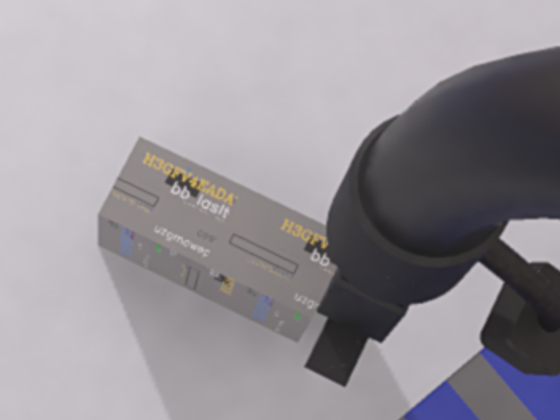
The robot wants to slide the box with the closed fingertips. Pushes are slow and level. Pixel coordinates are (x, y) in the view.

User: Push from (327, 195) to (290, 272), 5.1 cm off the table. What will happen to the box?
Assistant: It slides, and turns clockwise by about 25° (seen from above).
